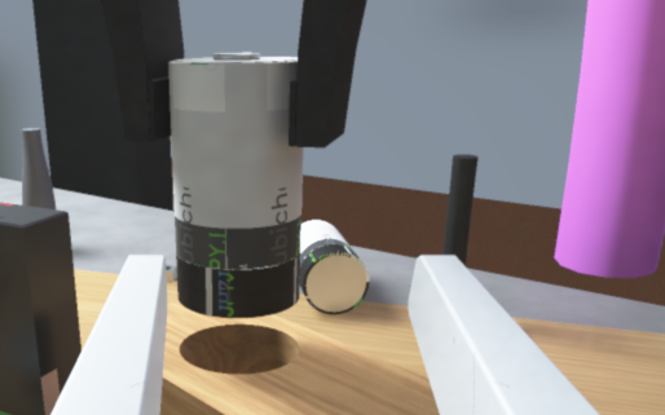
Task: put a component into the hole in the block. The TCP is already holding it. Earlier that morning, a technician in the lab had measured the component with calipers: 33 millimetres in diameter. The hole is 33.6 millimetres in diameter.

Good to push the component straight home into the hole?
Yes. It's lined up and straight, so slide it straight in.
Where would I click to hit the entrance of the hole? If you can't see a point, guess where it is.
[239, 347]
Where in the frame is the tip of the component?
[238, 296]
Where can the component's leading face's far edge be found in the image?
[238, 276]
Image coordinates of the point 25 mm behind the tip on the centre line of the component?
[237, 206]
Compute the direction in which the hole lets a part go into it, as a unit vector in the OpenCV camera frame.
[0.02, 0.93, 0.37]
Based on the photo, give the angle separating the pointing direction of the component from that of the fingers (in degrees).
0°
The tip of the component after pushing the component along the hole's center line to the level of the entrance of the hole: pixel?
[238, 347]
